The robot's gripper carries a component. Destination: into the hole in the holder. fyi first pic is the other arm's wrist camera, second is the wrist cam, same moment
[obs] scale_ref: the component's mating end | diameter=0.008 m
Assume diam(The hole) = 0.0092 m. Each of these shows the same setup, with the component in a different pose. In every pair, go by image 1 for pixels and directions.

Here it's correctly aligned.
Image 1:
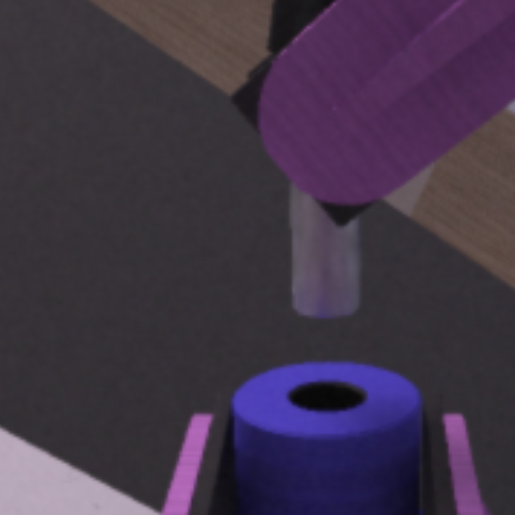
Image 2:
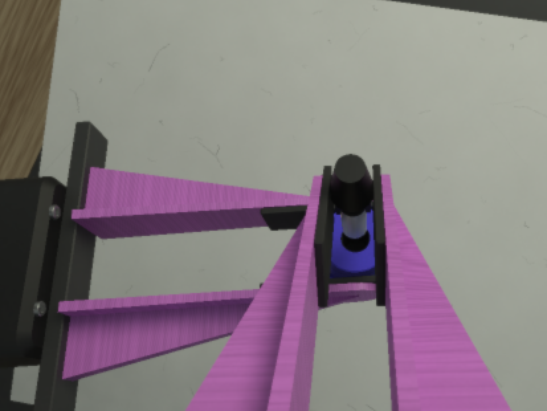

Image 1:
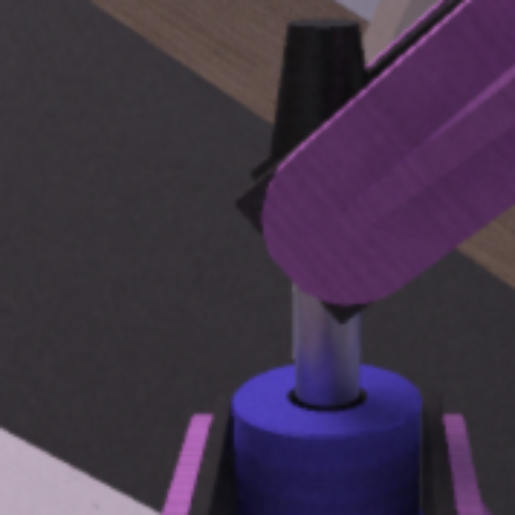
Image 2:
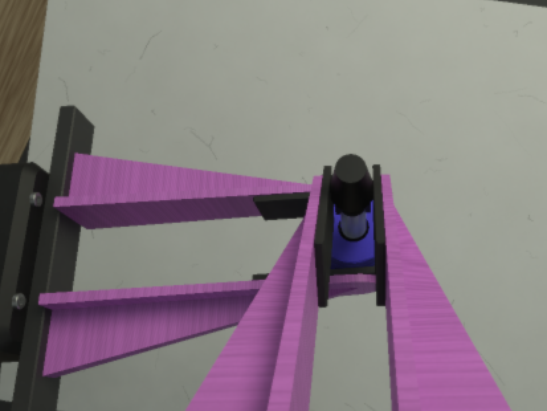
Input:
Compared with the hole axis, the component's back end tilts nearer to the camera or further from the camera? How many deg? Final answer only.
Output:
0°
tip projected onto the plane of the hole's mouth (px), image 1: (327, 395)

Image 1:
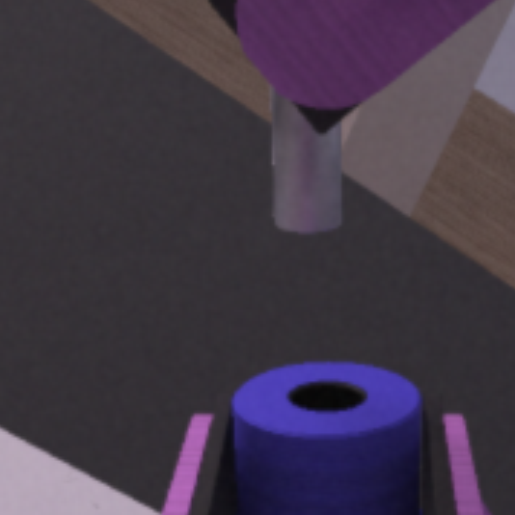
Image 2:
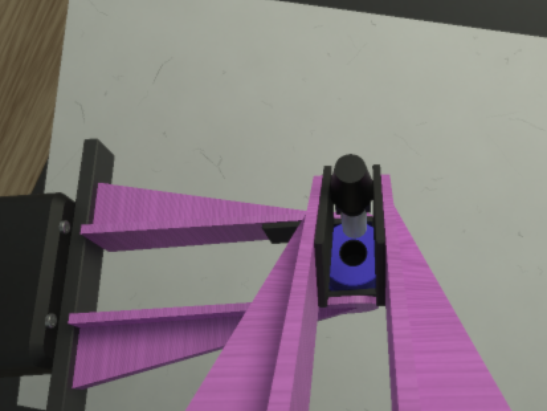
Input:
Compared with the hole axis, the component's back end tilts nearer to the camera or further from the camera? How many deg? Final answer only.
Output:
0°
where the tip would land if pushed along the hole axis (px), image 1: (311, 392)

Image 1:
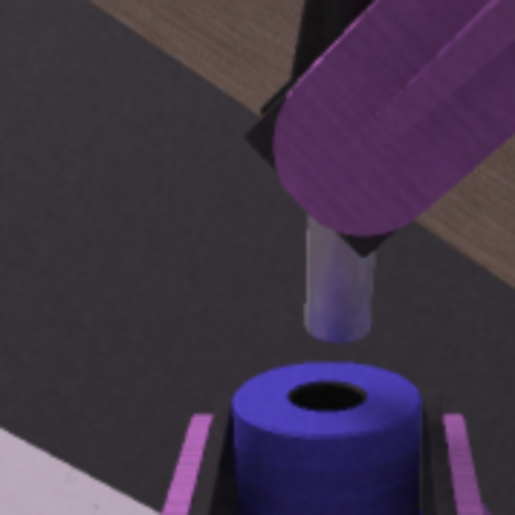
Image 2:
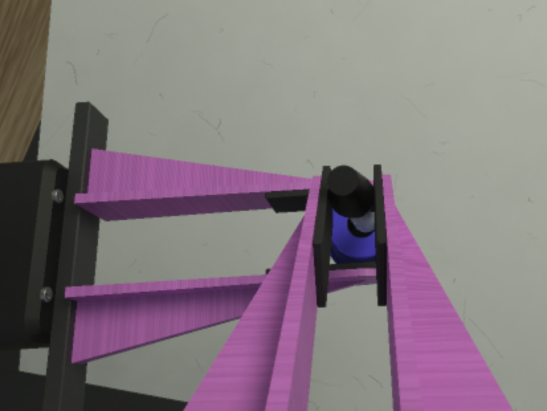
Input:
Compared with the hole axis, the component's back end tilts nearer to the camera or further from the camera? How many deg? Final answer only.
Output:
7° nearer
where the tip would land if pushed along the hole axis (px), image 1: (338, 391)
